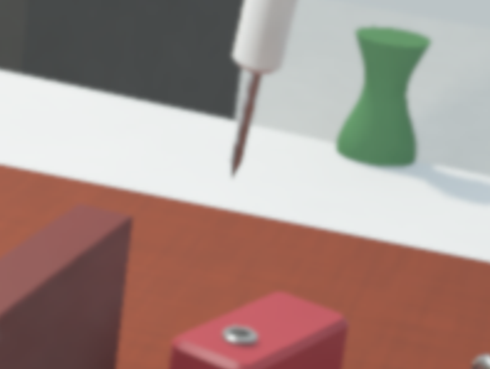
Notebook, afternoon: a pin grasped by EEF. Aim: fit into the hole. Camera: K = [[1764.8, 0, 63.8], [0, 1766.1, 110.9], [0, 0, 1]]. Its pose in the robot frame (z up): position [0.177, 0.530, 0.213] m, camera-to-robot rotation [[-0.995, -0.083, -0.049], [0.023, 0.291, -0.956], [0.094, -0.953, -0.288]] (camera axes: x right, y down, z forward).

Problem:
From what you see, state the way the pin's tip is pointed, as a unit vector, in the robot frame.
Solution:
[0.06, -0.15, -0.99]

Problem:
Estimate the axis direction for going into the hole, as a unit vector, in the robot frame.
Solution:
[0.00, 0.00, -1.00]

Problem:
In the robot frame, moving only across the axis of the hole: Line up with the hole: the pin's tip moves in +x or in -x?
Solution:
-x

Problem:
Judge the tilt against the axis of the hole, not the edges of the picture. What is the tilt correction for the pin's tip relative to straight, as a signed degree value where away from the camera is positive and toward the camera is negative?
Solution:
-8°

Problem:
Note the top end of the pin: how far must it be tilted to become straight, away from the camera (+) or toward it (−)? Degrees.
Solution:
8°

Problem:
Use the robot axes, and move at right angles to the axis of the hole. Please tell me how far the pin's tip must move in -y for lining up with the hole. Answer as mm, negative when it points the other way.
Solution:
-0.4

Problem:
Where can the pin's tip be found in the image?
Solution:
(232, 179)

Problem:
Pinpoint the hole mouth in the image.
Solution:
(240, 332)

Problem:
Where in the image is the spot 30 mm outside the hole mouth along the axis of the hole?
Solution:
(254, 226)

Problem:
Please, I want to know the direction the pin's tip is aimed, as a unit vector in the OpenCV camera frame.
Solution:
[-0.16, 0.89, 0.42]

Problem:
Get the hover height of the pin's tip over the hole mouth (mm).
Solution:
42.1

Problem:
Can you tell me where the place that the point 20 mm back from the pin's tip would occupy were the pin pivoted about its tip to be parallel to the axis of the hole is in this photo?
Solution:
(241, 104)

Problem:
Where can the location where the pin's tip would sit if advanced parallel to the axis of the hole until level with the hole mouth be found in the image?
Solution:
(212, 330)

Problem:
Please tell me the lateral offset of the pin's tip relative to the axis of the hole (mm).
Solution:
7.3

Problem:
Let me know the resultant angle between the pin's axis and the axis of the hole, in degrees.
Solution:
9
